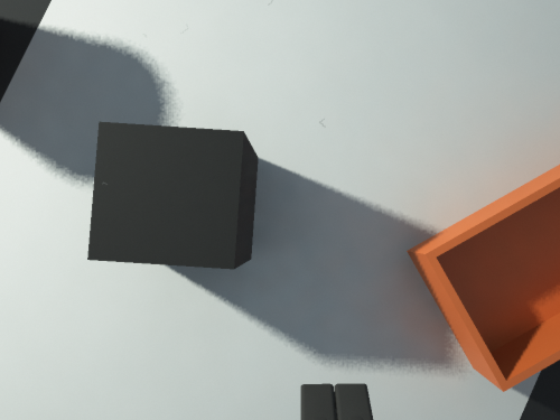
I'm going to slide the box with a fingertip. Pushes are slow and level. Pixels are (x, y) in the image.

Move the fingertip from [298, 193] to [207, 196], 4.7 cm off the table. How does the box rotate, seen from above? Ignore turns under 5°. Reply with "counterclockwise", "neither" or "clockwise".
neither

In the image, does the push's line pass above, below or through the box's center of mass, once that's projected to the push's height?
Through it

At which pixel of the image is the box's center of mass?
[186, 200]

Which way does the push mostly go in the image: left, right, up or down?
left
